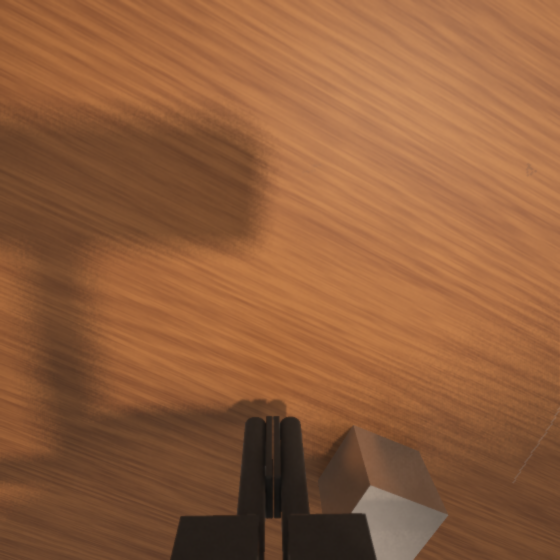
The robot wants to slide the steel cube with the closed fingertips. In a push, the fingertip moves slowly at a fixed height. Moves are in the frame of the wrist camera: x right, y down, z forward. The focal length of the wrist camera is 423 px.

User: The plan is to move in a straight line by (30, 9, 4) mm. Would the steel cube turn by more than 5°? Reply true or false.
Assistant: true
